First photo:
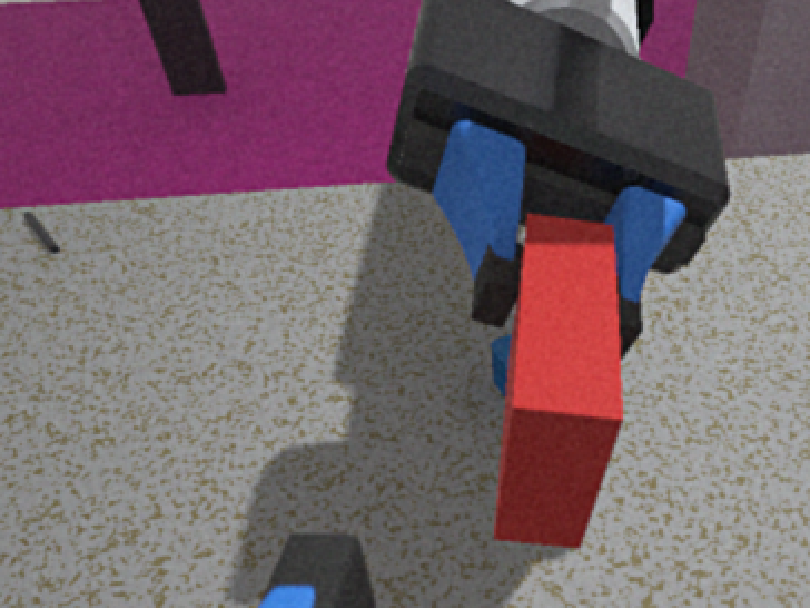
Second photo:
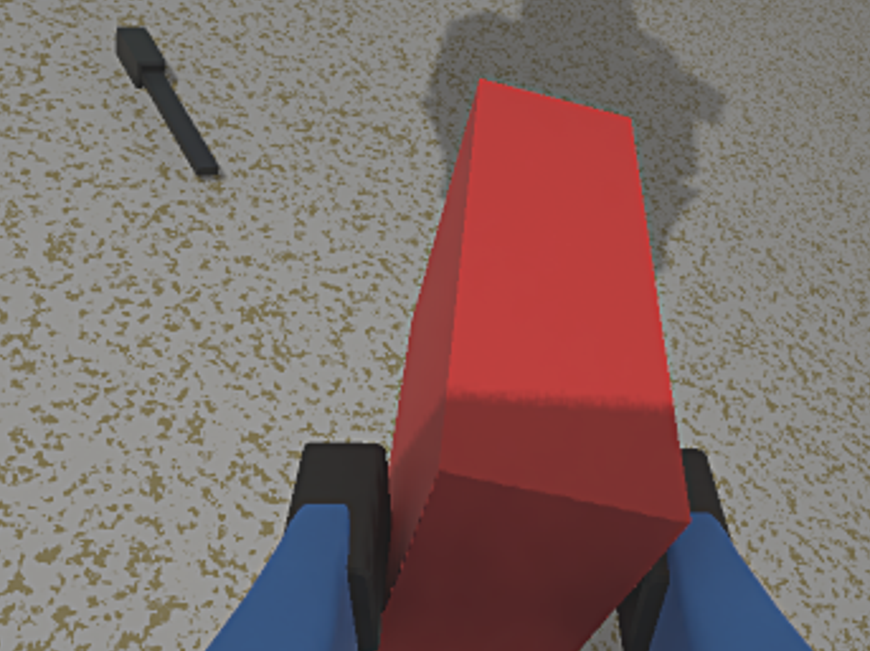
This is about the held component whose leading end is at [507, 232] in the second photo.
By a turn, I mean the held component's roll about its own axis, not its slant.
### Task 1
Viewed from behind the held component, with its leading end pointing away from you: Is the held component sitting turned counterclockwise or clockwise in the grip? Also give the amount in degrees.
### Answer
clockwise, 14°

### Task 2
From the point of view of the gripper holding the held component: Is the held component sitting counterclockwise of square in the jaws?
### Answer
no

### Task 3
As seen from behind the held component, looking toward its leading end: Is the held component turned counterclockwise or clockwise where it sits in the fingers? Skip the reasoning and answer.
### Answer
clockwise

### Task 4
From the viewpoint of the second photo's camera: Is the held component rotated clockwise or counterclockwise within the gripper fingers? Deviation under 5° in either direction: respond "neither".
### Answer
clockwise
